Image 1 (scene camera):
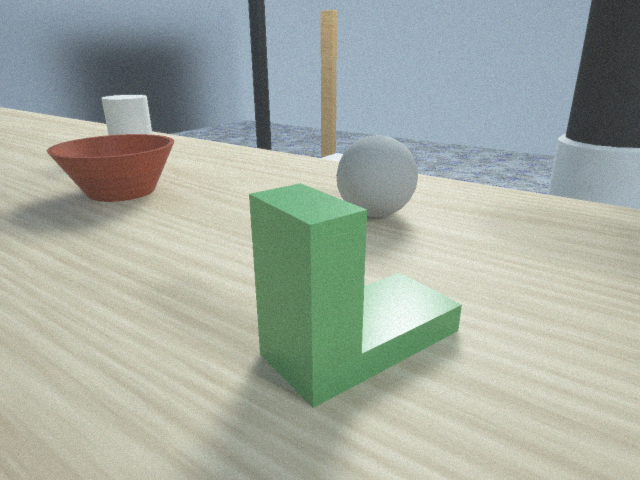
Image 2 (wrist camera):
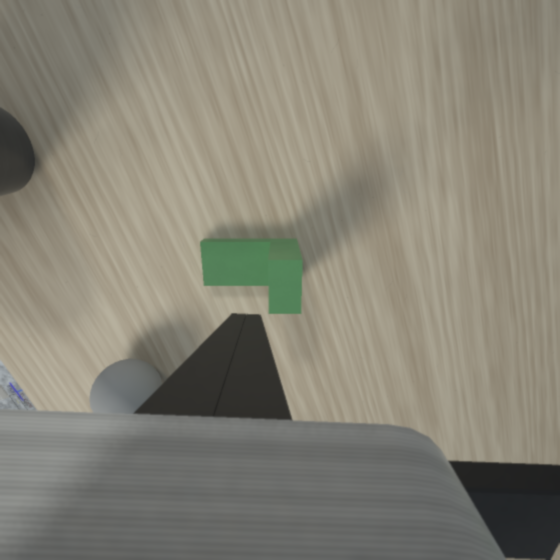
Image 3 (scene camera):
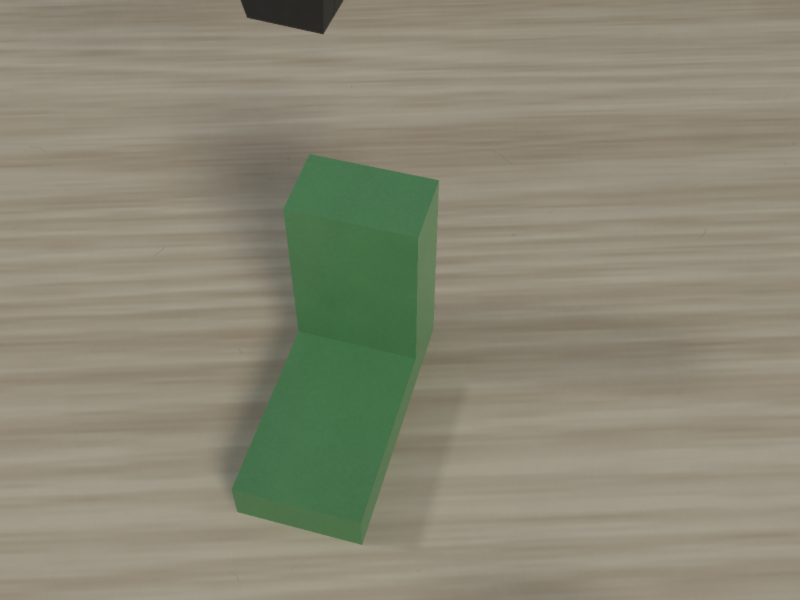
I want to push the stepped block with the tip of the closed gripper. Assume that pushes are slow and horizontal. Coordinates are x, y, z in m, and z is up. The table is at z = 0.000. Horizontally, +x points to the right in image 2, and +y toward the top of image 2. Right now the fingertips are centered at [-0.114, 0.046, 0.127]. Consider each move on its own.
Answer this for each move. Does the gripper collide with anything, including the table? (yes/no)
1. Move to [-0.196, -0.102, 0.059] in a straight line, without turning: no
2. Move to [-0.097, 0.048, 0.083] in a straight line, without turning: no
